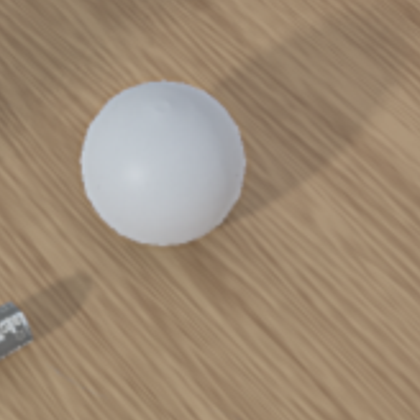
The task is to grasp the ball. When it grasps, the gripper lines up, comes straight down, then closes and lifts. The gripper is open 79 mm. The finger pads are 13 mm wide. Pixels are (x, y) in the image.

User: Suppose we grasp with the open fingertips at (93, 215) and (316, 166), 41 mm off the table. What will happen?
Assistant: It slips out as the fingers close.
